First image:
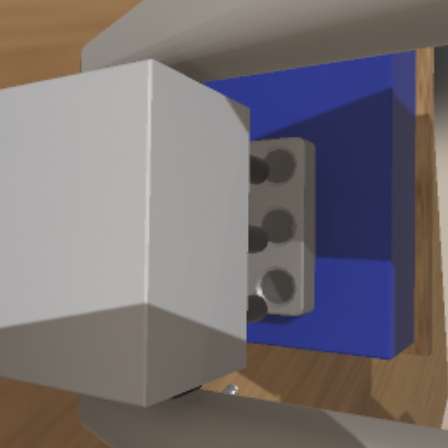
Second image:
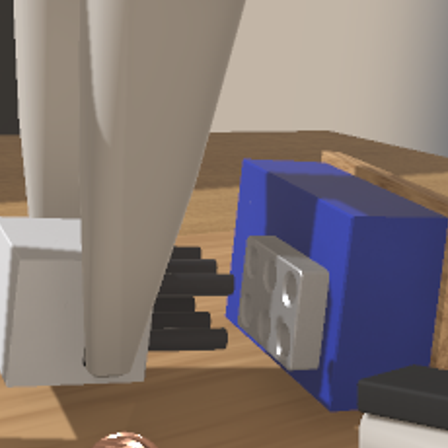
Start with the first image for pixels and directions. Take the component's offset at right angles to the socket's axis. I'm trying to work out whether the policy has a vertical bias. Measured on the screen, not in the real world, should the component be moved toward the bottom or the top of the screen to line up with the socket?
Top
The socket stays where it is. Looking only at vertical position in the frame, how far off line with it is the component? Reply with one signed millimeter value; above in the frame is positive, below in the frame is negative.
-3 mm
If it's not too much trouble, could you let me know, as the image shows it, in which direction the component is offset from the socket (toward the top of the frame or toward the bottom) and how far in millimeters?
Toward the bottom of the frame, 3 mm
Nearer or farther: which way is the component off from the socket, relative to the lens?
Nearer
